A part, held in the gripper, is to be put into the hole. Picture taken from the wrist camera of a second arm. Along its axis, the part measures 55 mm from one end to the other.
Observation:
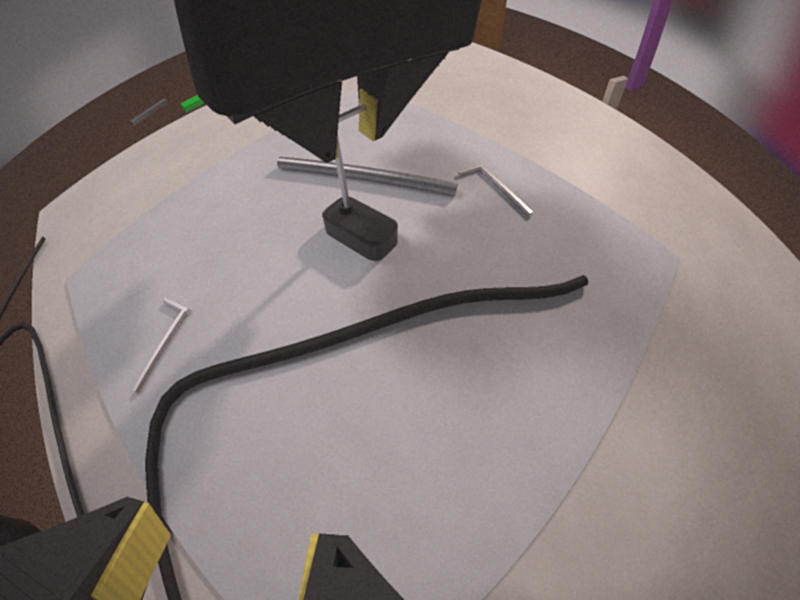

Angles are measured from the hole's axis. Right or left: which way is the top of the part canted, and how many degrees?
Left, 2 degrees
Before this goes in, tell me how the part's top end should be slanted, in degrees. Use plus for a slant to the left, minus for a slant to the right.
-2°
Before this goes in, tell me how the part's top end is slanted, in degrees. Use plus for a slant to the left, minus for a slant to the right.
+2°
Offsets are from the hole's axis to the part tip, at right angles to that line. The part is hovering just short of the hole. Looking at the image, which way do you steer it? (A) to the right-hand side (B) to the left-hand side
B
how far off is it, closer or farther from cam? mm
closer, 2 mm
